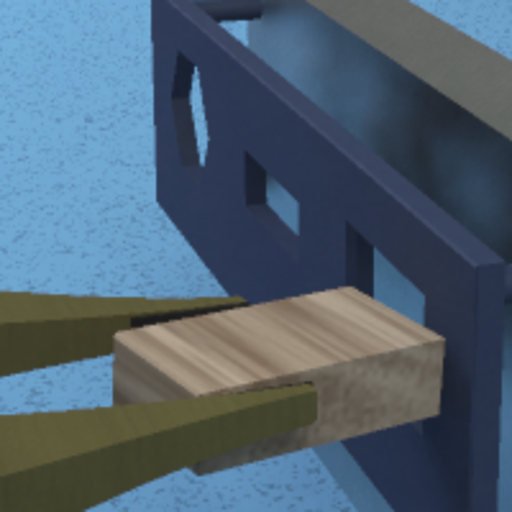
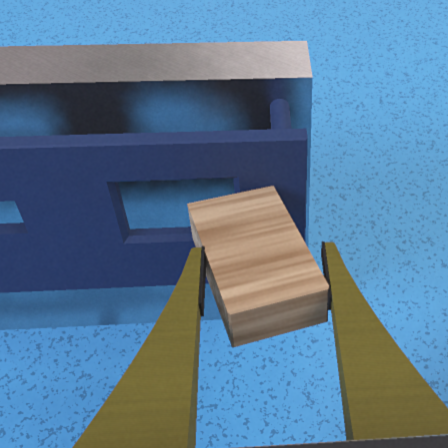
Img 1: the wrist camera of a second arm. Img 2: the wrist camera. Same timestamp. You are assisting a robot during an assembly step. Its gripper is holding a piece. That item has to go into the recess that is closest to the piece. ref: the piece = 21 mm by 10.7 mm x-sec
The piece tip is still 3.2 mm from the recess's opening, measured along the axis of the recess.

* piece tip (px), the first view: [395, 348]
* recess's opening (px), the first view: [382, 323]
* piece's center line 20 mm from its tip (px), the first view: [271, 376]
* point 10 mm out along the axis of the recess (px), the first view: [315, 332]
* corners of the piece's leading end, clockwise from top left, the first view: [354, 289], [445, 339], [439, 409], [349, 355]
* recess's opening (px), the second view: [178, 211]
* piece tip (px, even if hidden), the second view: [232, 211]
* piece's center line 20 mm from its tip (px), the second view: [256, 263]
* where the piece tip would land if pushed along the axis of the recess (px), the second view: [232, 202]
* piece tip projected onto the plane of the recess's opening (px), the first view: [417, 344]
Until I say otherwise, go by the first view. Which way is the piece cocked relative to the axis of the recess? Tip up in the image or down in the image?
up
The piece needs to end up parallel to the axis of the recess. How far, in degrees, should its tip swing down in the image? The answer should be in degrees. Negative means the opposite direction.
3.4
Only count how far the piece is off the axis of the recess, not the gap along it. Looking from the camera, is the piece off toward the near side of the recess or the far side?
Near side
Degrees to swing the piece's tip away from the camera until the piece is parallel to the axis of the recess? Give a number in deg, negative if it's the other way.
-15.9
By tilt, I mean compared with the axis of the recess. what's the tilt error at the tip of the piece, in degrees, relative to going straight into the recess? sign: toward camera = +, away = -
-15.9°
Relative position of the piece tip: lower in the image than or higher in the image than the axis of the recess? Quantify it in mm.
4 mm lower
